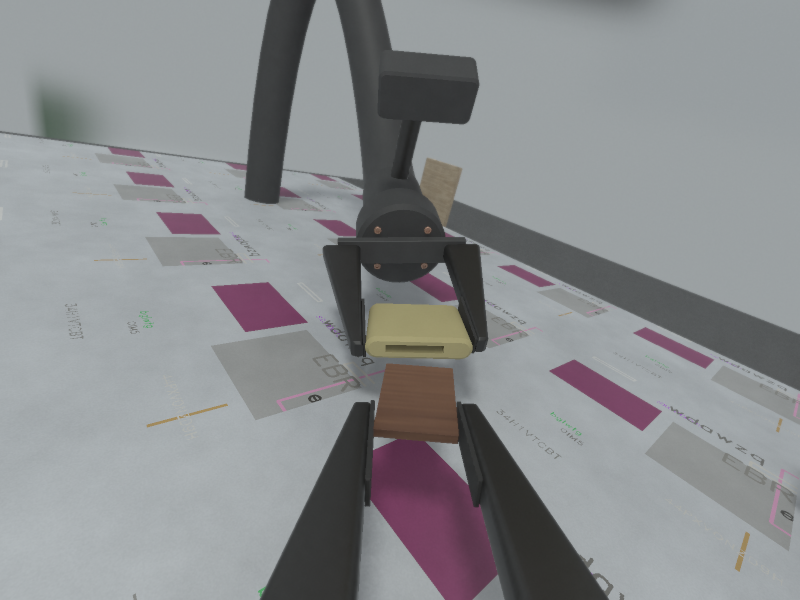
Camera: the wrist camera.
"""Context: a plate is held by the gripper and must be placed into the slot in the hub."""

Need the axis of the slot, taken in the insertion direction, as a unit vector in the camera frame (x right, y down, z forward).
[-0.03, -0.38, 0.93]
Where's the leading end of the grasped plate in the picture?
(419, 369)
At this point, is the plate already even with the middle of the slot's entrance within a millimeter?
no
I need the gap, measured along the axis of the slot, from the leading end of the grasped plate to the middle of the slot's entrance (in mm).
24.4
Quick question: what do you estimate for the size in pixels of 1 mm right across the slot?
2.1
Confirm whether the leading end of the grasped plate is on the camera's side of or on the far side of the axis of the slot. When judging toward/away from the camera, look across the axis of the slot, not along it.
camera's side
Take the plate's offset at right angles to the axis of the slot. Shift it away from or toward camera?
Away
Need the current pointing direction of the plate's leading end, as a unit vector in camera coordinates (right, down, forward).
[0.08, -0.38, 0.92]
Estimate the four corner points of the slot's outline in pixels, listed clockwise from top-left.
(385, 344), (443, 346), (443, 353), (385, 352)
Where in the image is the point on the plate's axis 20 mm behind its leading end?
(417, 398)
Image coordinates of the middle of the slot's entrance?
(414, 349)
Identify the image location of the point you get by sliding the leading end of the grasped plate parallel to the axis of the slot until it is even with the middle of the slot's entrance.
(415, 341)
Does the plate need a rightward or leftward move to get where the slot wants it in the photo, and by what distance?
Leftward, 0.9 mm
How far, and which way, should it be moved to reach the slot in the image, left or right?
0.9 mm left
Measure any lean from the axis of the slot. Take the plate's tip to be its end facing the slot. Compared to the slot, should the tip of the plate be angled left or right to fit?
Left.
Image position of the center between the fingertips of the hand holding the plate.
(415, 412)
